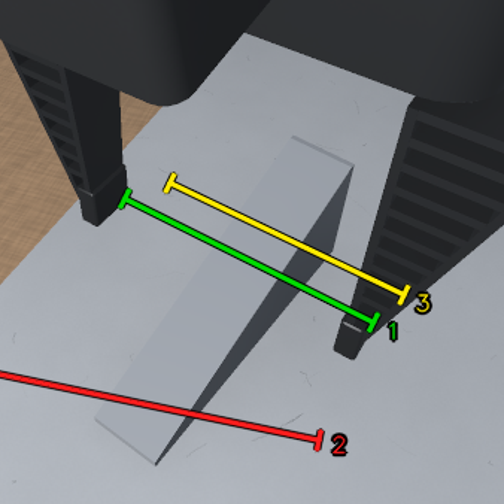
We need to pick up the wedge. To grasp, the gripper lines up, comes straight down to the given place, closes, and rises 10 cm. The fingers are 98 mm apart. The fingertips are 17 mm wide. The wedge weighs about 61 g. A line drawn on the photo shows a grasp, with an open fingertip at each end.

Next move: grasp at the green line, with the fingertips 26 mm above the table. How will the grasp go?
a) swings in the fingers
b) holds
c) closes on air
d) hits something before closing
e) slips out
b
